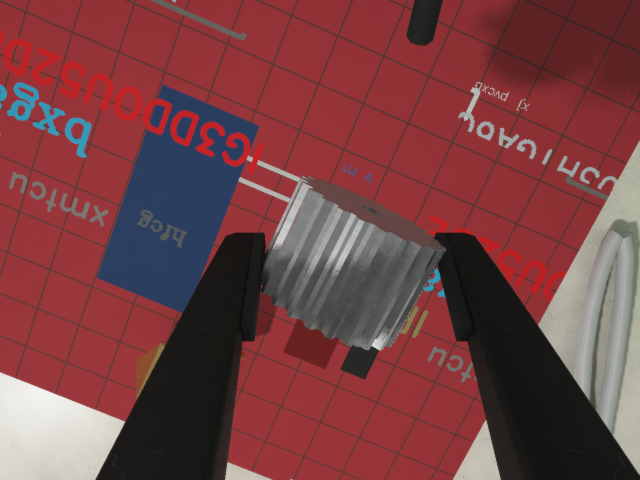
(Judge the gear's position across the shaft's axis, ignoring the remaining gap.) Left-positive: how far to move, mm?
-0.8 mm

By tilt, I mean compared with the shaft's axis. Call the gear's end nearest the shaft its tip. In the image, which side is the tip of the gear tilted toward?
Right

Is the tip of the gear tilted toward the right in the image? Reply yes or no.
yes

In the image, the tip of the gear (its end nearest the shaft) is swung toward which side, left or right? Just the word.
right

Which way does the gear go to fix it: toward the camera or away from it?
Toward the camera, 1.6 mm.
